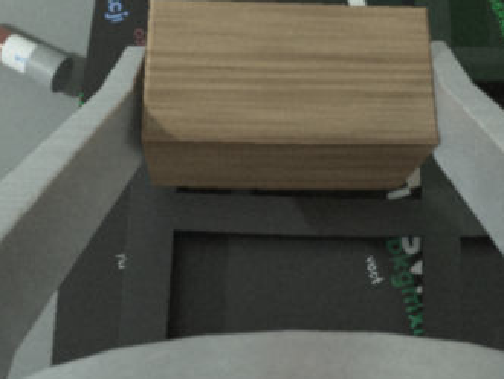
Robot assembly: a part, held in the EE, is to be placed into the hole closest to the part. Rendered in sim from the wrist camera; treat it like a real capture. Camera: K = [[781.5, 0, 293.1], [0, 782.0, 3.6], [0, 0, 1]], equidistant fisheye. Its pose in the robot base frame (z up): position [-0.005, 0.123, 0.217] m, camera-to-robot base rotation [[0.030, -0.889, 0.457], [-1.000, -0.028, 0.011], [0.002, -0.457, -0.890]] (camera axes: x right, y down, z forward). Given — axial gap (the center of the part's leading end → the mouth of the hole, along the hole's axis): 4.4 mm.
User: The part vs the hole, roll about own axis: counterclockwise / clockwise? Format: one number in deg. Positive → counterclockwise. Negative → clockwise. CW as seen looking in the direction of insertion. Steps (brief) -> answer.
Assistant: Across its leading end, its midline runs from (159, 125) to (390, 130)
Matched to the hole, that would run from (159, 120) to (390, 135)
So it's rolled about 3° counterclockwise
Final answer: 3

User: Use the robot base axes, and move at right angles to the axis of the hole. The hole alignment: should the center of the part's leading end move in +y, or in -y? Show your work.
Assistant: Move right ≈ 6.0 mm, along [0.04, -1.00, 0.00]
Move away from the camera ≈ -0.3 mm, along [1.00, 0.04, 0.00]
y: 6.0 × -1.0 + -0.3 × 0.04 = -6.0 mm
Final answer: -y

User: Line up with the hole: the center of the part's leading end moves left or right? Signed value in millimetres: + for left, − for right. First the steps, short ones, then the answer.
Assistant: Leading end at (276, 128), hole at (300, 135)
Gap along the axis ≈ 4.4 mm
Pushed straight in, it lands at (276, 134)
Its miss has a component of 24.2 px left
Scale that way ≈ 4.01 px/mm
Offset = 24.2 / 4.01 = 6.0 mm
Final answer: -6.0

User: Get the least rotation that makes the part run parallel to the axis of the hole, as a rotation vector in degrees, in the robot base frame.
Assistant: [-6, -1, 0]

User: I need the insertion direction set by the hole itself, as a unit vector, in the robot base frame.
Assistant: [0.00, 0.00, -1.00]

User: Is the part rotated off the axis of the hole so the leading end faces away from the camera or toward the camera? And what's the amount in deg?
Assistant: toward, 1°

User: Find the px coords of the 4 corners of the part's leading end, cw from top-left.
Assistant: (161, 71), (386, 77), (393, 185), (156, 182)

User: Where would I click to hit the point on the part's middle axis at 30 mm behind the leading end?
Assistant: (288, 83)

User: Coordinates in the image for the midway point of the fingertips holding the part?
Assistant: (286, 81)

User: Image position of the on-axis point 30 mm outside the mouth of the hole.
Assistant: (302, 93)

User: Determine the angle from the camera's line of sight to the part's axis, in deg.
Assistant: 19°

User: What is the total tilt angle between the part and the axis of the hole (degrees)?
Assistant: 6°
